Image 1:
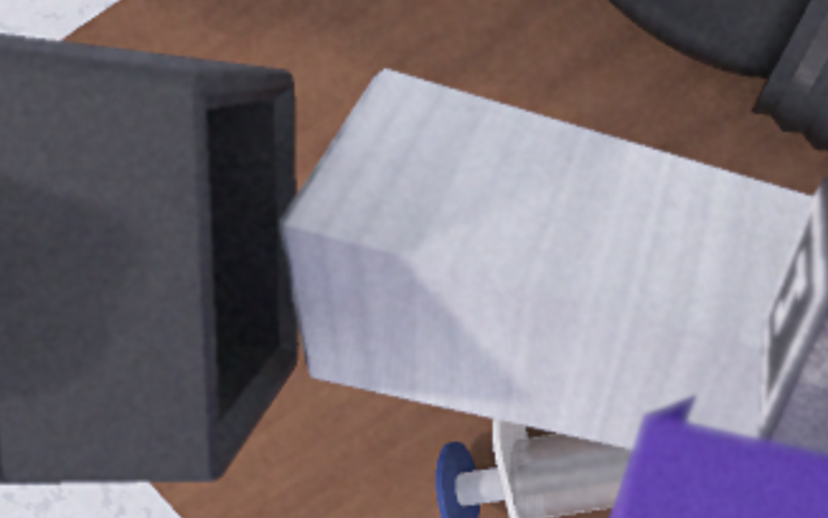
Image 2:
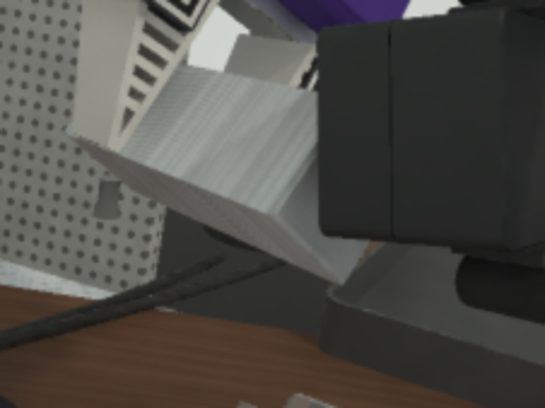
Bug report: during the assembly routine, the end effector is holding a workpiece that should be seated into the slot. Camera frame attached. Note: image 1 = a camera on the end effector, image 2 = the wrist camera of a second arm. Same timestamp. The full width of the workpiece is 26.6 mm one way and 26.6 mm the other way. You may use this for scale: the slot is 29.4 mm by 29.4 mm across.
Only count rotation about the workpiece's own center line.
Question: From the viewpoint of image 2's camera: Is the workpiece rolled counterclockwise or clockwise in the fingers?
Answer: Clockwise
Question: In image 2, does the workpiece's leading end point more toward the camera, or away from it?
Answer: Toward
